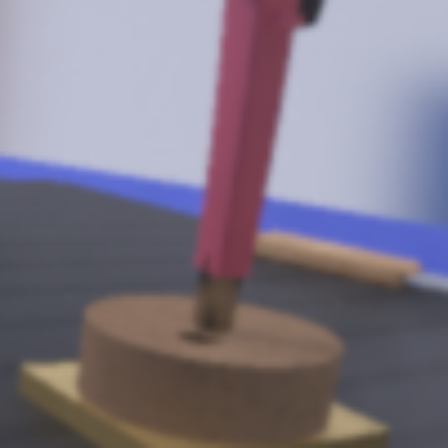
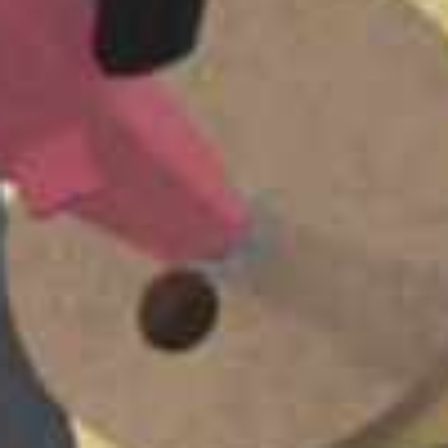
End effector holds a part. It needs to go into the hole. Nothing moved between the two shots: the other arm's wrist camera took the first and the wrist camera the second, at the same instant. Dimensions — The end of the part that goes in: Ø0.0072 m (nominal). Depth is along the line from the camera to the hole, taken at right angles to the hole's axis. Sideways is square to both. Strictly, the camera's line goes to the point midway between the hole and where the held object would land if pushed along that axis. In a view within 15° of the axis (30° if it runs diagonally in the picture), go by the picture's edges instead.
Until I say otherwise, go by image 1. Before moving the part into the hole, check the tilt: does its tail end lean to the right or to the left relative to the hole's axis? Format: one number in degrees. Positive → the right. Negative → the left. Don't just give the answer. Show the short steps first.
Tip at (211, 326)
50 mm back along its center line: (258, 24)
If it were straight, that would be at (246, 23)
The difference has a component of 12.0 px to the right
At about 6.15 px/mm, that's 12.0 / 6.15 = 2.0 mm
Its tail end leans asin(2.0 / 50) = 2° that way, so its tip points to the left
Answer: 2

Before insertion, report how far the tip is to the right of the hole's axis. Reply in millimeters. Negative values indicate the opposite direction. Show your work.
Tip at (211, 326), hole at (201, 338)
Gap along the axis ≈ 0.4 mm
Pushed straight in, it lands at (211, 328)
Its miss has a component of 8.2 px to the right
Scale that way ≈ 6.02 px/mm
Offset = 8.2 / 6.02 = 1.4 mm
Answer: 1.4

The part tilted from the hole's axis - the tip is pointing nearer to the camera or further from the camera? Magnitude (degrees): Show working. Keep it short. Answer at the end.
If it were straight, the part would be seen about 77° from end-on
It's seen about 73° from end-on
Its tail end leans 77 - 73 = 4° nearer to the camera, so its tip points further from the camera
Answer: 4° further

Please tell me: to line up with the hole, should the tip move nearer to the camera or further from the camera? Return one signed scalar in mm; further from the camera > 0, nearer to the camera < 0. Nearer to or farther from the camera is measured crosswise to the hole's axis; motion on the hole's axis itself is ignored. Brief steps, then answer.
Image 1: tip at (211, 326), hole at (201, 338)
Image 2: tip at (222, 232), hole at (177, 310)
Let g be the gap along the axis, d the offset away from image 1's camera, and s the offset to the right in image 1
s ≈ 1.4 mm
In image 1 it looks 2.2 mm out along the axis: 0.97 g + 0.24 d = 2.2
In image 2 it looks -7.6 mm across the axis (down is positive): -0.95 d - 0.31 s = -7.6
Solving: g = 0.4 mm, d = 7.5 mm
Answer: -7.5

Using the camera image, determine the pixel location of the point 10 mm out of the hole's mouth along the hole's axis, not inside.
(210, 276)

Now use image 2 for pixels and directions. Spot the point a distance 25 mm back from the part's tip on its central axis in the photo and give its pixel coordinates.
(145, 171)

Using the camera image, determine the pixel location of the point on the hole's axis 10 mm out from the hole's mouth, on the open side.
(146, 285)

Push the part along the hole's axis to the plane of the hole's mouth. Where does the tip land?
(223, 233)

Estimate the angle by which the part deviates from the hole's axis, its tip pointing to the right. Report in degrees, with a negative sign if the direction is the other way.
-1

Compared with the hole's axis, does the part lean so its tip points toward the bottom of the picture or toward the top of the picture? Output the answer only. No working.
Up
